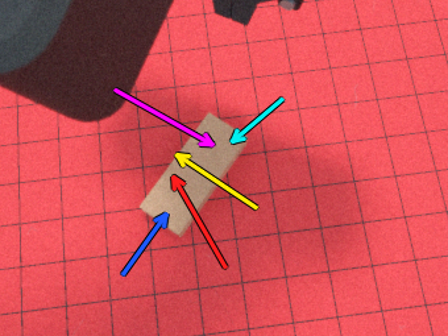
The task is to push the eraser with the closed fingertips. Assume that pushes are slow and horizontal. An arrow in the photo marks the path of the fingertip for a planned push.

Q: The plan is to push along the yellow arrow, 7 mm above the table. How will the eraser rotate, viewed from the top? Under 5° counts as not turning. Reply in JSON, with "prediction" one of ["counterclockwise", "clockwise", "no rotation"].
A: {"prediction": "counterclockwise"}
